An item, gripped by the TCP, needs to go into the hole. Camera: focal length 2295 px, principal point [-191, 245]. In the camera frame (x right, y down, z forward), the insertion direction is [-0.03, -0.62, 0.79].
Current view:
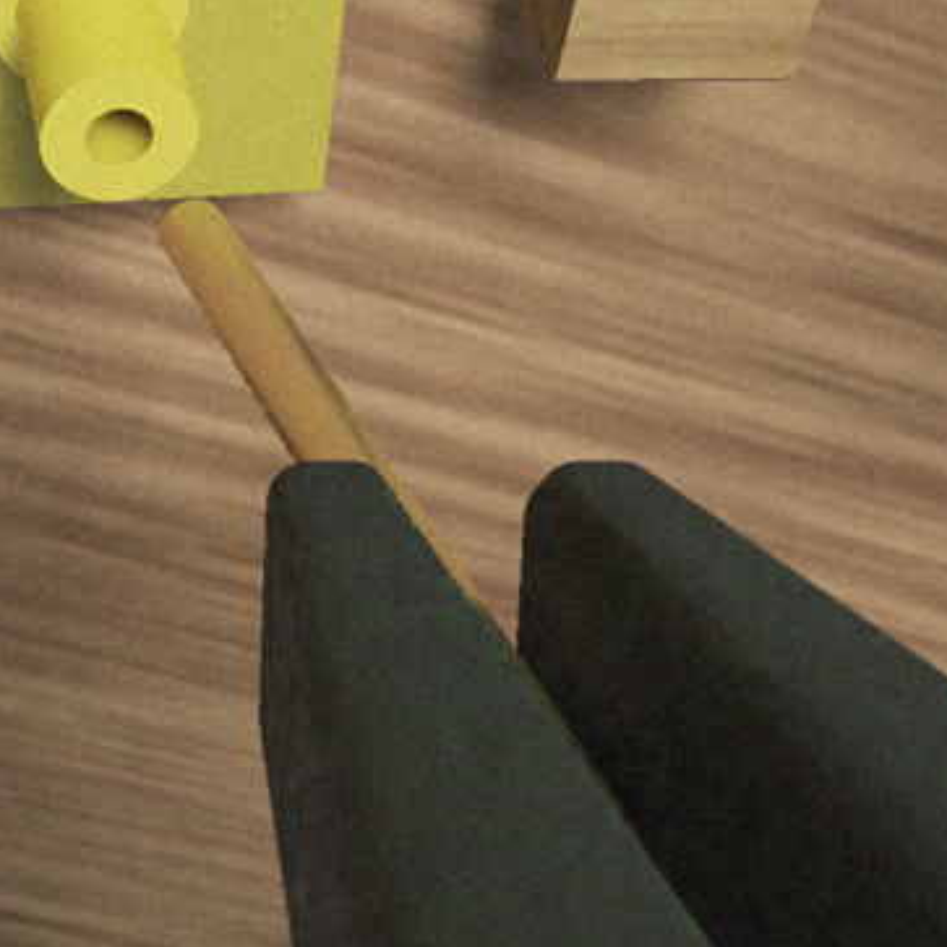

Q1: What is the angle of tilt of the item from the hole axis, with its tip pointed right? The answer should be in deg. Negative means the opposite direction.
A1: -10

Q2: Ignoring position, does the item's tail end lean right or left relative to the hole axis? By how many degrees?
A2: right, 10°

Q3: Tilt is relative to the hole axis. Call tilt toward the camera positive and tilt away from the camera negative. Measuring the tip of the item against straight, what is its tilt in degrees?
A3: -6°

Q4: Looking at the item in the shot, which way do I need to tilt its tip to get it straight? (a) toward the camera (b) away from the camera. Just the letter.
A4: a

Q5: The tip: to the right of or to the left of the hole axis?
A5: right

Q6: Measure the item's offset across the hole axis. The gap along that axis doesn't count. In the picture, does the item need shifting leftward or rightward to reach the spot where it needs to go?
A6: It needs shifting leftward.

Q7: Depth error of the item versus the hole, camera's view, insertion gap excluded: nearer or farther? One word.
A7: farther

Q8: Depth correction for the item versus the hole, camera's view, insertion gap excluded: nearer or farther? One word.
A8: nearer
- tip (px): [190, 229]
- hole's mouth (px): [119, 136]
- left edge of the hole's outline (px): [85, 145]
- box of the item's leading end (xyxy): [158, 199, 222, 258]
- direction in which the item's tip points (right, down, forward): [-0.17, -0.49, 0.85]
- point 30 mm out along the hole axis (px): [190, 431]
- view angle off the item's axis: 35°
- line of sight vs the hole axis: 37°
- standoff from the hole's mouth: 10 mm
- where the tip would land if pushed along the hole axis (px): [166, 137]
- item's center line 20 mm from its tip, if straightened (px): [246, 435]
